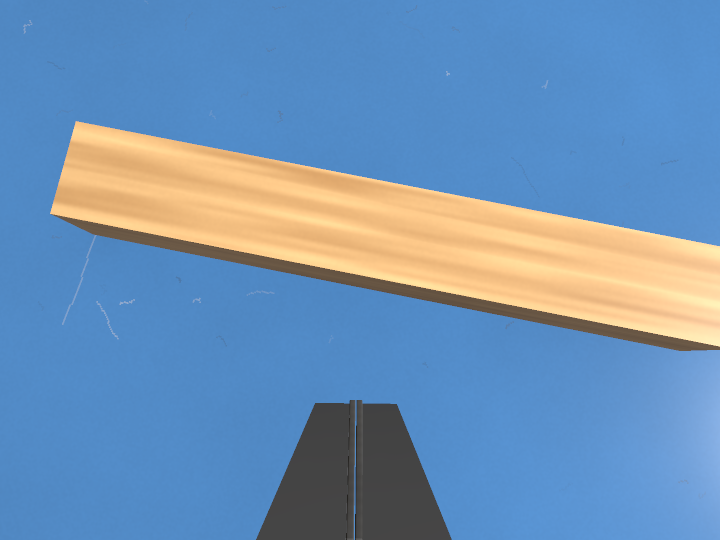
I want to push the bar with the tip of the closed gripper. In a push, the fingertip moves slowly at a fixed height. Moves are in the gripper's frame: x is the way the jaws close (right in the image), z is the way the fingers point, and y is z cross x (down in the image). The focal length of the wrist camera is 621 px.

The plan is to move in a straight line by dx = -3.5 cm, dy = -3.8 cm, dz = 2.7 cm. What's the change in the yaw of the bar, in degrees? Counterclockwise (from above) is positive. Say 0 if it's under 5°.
-13
